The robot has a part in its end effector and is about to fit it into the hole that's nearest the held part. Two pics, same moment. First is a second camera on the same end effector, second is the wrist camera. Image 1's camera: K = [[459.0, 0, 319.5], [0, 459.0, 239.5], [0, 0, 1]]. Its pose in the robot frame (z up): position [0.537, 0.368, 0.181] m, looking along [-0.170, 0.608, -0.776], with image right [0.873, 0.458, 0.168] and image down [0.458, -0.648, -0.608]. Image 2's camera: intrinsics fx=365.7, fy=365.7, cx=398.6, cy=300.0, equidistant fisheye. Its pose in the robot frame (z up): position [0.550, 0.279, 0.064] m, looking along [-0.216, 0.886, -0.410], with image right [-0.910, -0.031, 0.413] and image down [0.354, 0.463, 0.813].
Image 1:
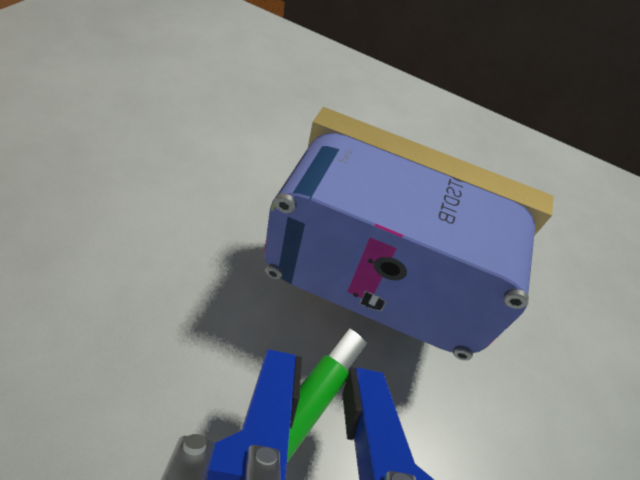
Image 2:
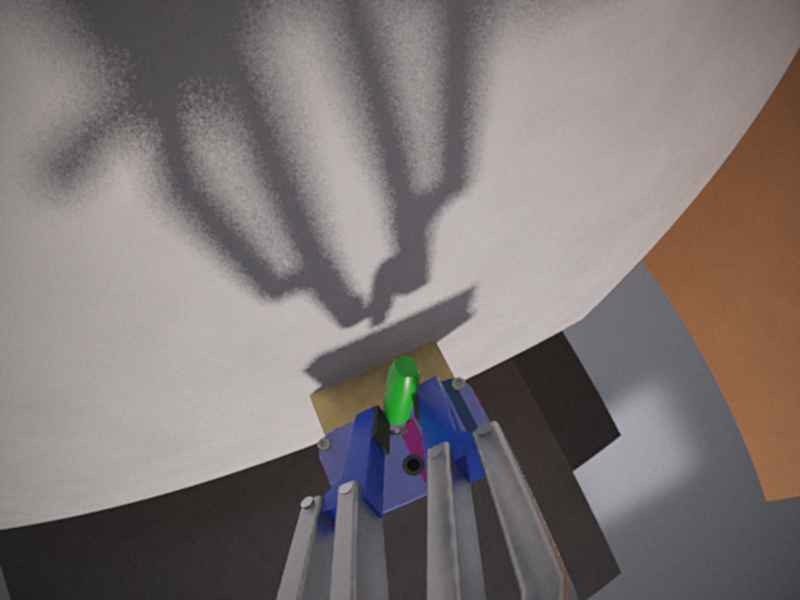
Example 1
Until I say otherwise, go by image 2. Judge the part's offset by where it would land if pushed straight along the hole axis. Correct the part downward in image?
Yes
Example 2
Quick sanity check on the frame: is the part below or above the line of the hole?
Above
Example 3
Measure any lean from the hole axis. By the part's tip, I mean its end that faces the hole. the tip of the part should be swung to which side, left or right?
right
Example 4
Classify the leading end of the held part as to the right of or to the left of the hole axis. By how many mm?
Right, 0.4 mm
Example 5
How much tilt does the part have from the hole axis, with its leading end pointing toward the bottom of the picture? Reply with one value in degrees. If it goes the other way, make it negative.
+15.0
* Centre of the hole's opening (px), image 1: [373, 302]
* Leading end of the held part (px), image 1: [357, 338]
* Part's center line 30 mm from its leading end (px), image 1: [302, 412]
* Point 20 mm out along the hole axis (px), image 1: [355, 349]
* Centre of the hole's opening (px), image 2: [395, 426]
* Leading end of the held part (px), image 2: [393, 421]
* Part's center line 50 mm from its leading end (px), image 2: [405, 369]
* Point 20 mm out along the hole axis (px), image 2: [392, 422]
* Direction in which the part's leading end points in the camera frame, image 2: [-0.09, 0.64, 0.76]
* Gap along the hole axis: 15.8 mm
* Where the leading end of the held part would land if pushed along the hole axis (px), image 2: [396, 425]
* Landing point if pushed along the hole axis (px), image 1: [370, 302]
